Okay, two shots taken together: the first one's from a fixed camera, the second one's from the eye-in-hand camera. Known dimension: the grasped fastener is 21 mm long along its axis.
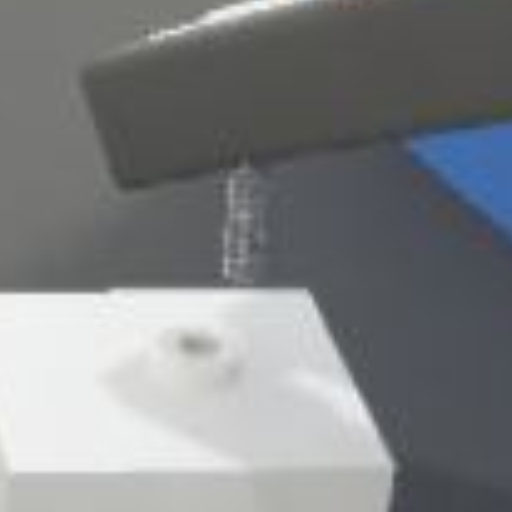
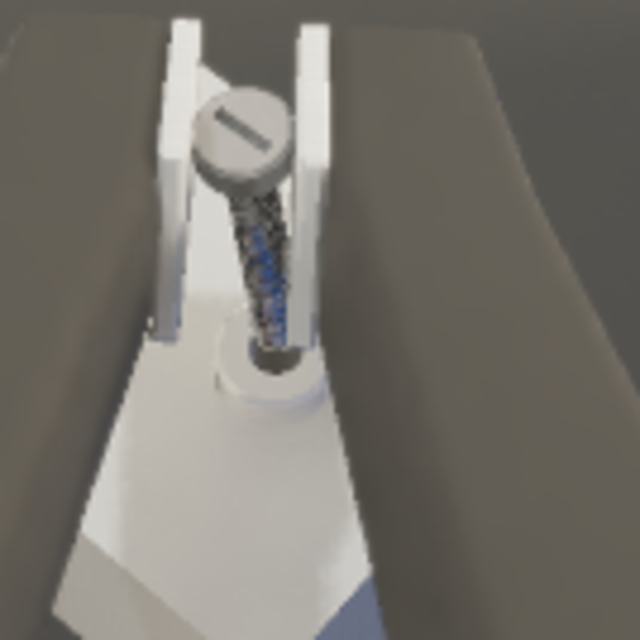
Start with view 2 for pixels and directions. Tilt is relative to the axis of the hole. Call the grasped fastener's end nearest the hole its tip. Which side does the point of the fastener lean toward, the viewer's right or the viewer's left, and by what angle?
The viewer's right, 6°
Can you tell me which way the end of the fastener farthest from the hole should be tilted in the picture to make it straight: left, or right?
Right
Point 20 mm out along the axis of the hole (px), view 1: (224, 130)
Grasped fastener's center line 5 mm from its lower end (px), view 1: (245, 220)
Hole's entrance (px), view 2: (275, 348)
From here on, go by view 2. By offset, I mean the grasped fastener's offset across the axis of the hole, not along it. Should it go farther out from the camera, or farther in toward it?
Farther out from the camera, 3 mm.
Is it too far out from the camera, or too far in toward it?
Too far in toward the camera, 3 mm.
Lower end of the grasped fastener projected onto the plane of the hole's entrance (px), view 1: (230, 360)
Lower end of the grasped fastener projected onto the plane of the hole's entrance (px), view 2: (276, 398)
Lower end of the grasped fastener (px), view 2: (278, 330)
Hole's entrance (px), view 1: (197, 345)
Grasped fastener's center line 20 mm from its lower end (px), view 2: (244, 144)
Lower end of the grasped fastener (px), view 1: (242, 272)
